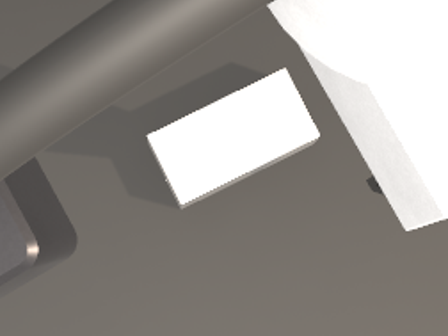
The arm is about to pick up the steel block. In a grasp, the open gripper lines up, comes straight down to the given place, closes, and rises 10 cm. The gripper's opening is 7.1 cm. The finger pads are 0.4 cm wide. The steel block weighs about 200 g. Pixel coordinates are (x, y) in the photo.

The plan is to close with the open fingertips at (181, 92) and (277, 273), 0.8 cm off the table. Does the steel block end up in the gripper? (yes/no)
yes
